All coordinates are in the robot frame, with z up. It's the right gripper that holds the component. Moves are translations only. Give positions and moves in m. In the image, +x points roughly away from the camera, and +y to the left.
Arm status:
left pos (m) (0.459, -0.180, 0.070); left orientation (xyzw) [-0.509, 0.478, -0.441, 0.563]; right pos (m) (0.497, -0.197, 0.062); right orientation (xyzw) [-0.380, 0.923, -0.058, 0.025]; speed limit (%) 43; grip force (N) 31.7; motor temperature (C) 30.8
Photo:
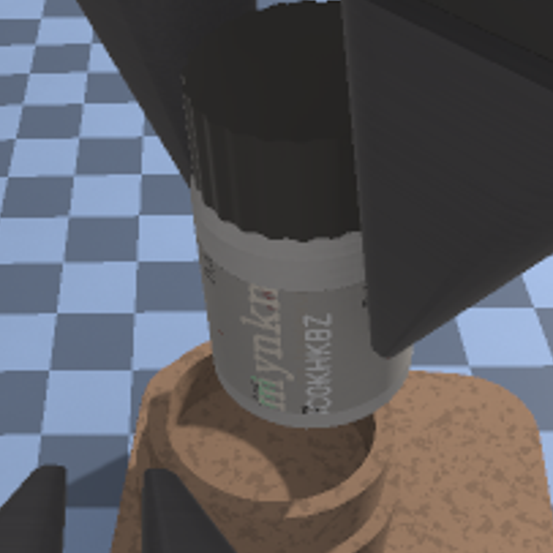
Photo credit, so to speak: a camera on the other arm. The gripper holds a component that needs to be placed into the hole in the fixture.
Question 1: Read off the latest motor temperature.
30.8 C
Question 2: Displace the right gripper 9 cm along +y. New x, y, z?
(0.497, -0.107, 0.062)
